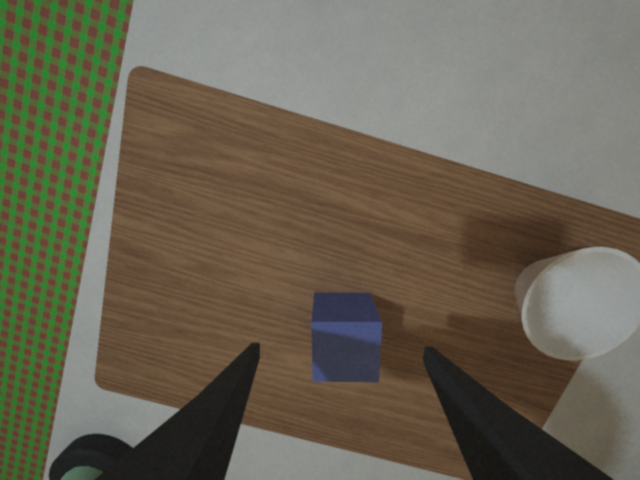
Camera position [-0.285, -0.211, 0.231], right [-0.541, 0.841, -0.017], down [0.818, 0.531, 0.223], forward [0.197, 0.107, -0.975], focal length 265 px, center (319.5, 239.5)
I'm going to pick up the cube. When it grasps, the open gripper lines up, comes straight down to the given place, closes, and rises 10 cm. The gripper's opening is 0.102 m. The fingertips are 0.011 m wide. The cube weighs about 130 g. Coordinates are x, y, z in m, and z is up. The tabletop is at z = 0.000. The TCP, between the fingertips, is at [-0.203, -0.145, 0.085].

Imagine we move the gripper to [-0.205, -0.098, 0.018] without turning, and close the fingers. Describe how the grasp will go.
A finger hits the cube on the way in.
